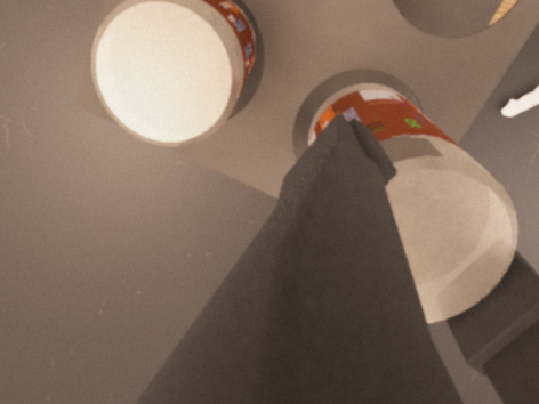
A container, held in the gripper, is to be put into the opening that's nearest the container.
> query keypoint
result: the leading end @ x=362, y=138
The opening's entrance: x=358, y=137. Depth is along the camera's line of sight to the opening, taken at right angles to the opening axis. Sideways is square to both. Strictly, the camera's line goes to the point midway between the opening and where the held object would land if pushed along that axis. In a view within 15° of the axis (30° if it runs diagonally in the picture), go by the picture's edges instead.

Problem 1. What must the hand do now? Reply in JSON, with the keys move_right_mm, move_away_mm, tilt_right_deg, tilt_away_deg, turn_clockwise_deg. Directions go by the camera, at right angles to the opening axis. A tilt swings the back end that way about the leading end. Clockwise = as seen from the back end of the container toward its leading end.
{"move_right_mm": -1.2, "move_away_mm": 0.7, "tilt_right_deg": 0, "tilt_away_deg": 0, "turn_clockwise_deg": 0}
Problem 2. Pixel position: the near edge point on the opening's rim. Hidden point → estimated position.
x=327, y=78
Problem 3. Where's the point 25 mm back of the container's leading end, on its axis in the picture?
x=374, y=160
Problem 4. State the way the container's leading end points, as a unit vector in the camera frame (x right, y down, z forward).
[0.01, -0.44, 0.90]
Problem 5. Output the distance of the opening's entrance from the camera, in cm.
18.6 cm
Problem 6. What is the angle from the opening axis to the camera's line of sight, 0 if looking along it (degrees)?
17
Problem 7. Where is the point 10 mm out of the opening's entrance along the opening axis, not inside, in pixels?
x=362, y=145
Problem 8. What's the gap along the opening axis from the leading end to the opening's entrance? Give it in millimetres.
5.3 mm
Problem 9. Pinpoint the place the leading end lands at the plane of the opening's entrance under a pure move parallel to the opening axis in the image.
x=360, y=134
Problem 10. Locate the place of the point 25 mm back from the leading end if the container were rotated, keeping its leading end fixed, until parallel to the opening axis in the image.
x=374, y=159
